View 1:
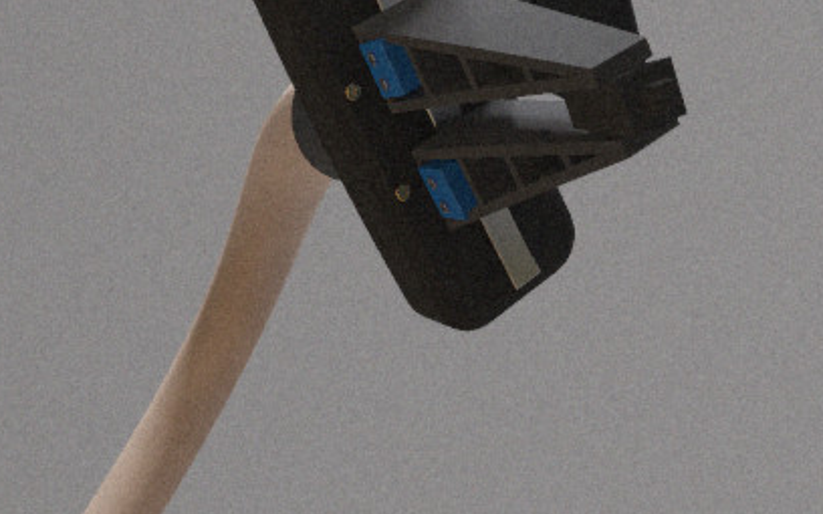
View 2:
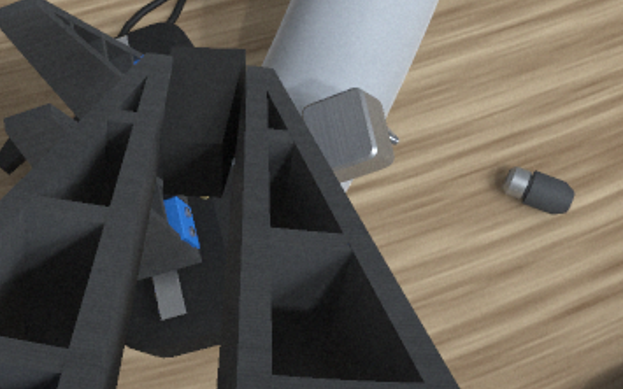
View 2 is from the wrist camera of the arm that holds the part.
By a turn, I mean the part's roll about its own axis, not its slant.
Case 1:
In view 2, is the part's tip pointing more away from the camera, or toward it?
away
